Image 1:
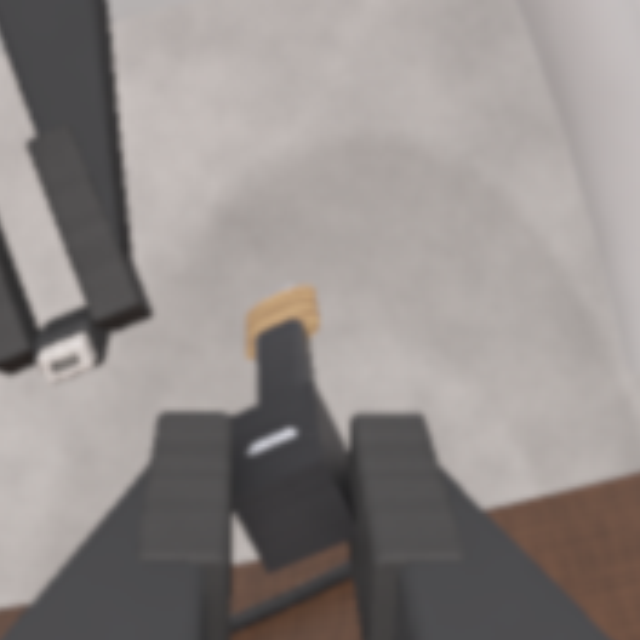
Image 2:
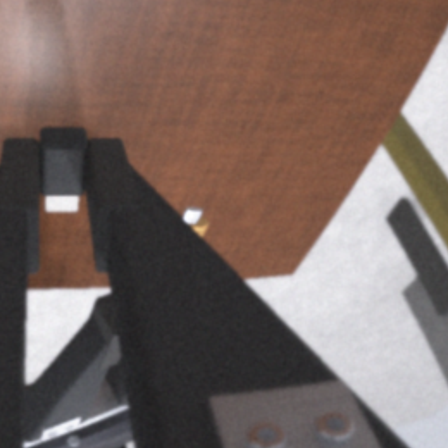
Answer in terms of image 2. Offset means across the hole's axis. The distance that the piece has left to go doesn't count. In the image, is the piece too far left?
No

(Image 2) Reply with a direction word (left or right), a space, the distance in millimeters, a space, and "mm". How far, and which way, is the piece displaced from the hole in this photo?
right 34 mm

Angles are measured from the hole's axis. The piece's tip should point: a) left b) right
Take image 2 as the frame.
a

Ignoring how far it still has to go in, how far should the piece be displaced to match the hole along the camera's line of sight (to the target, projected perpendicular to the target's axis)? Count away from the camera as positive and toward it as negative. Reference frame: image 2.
-9 mm

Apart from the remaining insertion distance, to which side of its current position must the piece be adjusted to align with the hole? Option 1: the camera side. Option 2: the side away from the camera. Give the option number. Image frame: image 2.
1

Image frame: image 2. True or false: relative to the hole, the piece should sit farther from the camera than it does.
False
